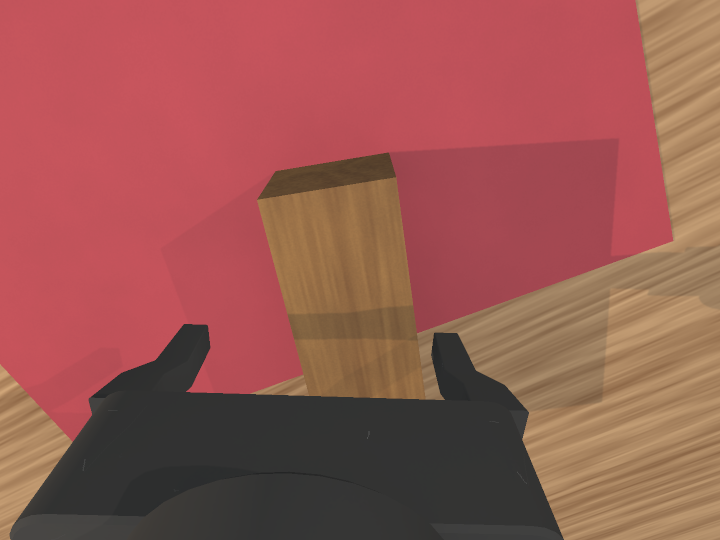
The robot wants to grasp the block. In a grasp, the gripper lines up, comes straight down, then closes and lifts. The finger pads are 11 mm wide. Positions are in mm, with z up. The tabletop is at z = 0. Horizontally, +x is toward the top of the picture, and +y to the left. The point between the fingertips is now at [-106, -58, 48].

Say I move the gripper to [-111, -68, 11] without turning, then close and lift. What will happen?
It's held firmly, and lifts cleanly.
